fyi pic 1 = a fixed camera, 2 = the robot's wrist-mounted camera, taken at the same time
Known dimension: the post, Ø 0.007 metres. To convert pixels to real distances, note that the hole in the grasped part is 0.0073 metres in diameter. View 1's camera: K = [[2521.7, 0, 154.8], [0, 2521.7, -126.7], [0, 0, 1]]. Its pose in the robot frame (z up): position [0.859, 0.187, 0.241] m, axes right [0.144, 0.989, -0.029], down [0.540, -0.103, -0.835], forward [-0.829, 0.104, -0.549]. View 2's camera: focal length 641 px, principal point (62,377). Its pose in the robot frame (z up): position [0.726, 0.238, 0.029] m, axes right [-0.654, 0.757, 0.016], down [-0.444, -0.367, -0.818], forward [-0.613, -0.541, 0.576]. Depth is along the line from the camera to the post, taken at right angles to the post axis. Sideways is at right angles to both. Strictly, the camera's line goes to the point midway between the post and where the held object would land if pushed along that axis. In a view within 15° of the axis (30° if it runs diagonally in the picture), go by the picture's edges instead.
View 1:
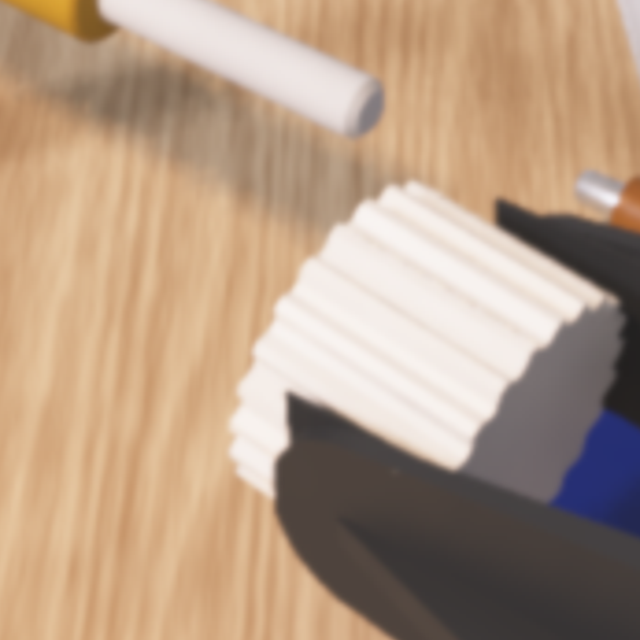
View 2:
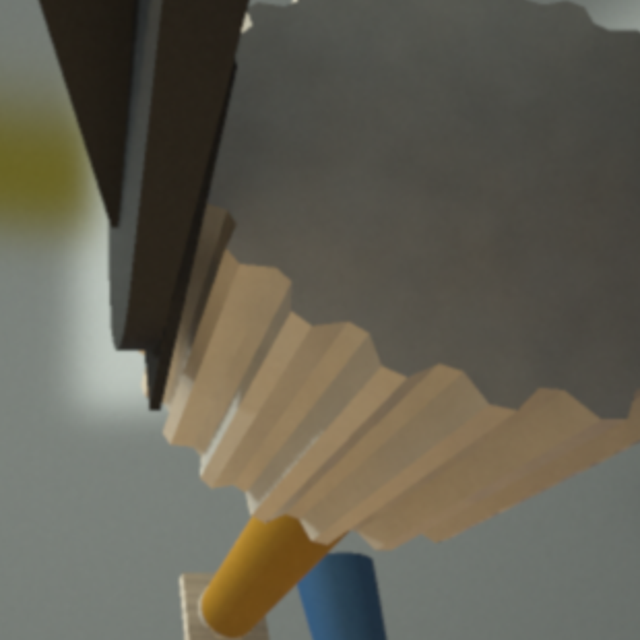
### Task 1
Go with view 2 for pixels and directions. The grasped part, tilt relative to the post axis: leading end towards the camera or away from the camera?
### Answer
away
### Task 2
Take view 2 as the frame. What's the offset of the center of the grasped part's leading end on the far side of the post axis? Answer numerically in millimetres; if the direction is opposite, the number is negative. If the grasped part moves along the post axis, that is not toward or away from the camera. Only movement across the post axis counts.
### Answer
-21
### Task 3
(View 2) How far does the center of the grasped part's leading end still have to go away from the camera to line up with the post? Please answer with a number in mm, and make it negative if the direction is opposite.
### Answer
21
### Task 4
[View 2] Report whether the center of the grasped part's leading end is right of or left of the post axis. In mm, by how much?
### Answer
left, 8 mm
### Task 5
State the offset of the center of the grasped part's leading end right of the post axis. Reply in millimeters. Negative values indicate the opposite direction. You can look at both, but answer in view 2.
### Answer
-8
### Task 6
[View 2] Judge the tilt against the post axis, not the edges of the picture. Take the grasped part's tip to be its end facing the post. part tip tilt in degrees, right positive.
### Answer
-3.7
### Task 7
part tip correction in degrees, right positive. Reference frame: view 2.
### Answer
3.7
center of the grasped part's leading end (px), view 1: (337,332)
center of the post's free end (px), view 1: (371,112)
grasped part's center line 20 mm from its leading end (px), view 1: (502,438)
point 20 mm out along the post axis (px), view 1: (532,190)
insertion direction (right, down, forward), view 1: [-0.76, -0.34, 0.55]
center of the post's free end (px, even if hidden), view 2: (449,330)
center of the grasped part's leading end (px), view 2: (331,352)
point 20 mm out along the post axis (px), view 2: (568,180)
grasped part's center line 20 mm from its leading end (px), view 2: (456,179)
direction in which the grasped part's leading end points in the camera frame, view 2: [0.00, 0.49, 0.87]
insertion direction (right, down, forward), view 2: [-0.01, 0.58, 0.82]
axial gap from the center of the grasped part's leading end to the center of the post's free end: 10 mm
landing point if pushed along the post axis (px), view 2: (296,413)
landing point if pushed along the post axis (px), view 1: (259,289)
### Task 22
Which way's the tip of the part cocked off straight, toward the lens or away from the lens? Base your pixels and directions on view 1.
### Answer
Toward
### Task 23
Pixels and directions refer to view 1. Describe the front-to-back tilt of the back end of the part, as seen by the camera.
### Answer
Leaning away from the camera
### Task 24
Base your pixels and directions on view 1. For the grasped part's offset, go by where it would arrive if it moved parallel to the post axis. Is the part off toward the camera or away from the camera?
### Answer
toward the camera
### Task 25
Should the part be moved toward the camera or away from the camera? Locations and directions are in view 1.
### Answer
away from the camera
